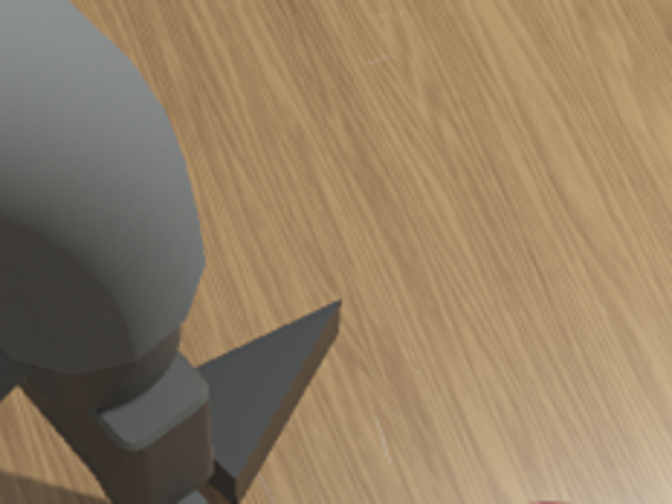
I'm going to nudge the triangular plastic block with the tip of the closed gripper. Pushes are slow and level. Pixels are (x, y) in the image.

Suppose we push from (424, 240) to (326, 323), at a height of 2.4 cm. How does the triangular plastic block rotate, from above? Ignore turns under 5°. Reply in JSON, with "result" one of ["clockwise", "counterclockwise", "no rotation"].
{"result": "no rotation"}
